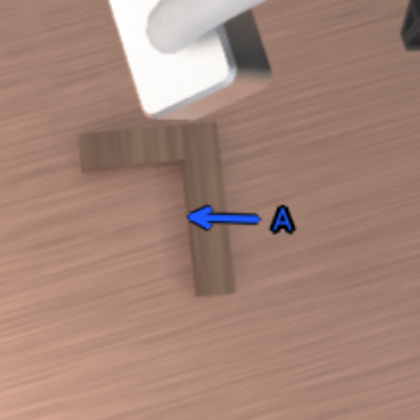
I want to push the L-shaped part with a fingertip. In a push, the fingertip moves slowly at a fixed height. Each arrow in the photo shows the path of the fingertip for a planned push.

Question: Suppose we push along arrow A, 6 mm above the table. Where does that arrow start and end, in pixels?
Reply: From (256, 219) to (192, 217)

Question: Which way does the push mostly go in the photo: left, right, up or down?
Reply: left

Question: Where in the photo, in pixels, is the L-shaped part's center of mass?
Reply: (177, 187)

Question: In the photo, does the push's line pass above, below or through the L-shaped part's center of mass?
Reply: Below it

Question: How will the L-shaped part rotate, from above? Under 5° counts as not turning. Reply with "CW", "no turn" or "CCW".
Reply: CW
